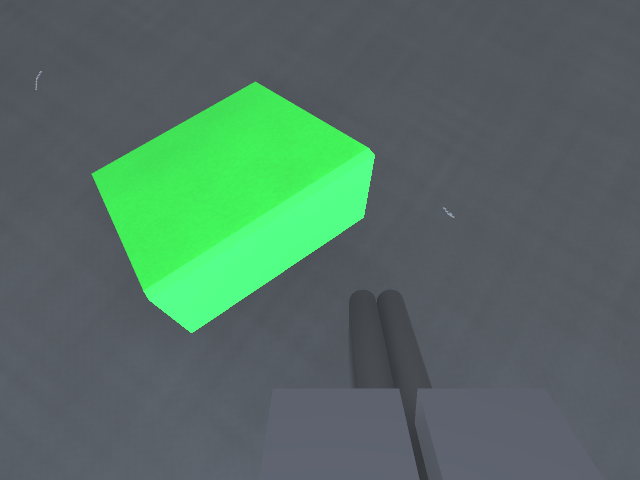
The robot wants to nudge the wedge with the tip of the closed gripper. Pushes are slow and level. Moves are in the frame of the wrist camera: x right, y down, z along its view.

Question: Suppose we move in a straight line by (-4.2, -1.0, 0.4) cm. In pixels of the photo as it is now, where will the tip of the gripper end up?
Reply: (171, 279)

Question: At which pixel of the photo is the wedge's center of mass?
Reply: (234, 199)

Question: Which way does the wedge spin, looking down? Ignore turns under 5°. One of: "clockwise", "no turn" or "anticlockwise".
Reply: clockwise
